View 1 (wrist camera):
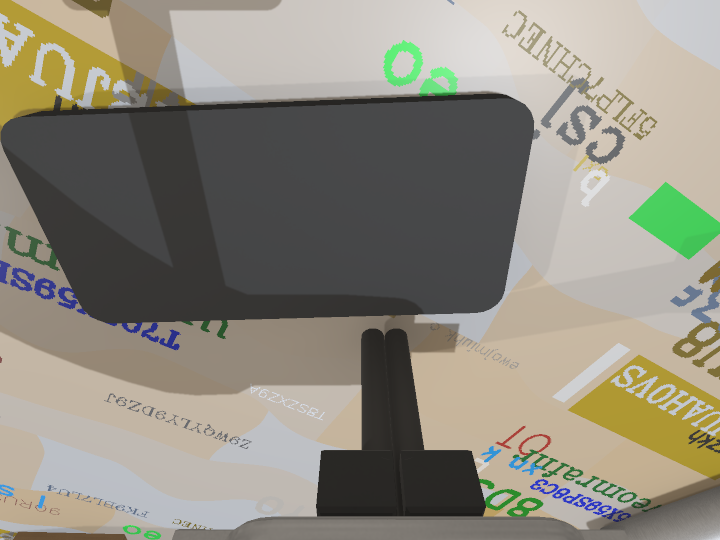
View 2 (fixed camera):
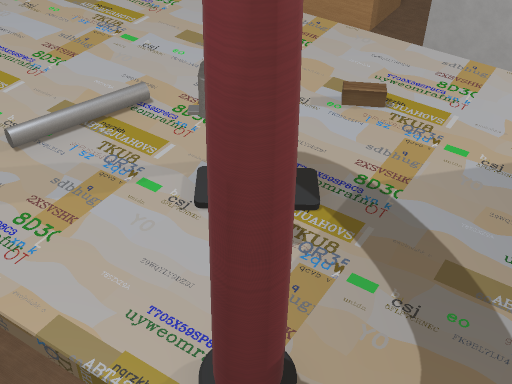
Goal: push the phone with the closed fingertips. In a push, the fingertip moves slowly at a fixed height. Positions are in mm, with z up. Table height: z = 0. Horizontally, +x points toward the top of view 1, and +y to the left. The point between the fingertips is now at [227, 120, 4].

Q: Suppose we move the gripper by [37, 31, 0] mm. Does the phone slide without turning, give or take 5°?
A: Yes
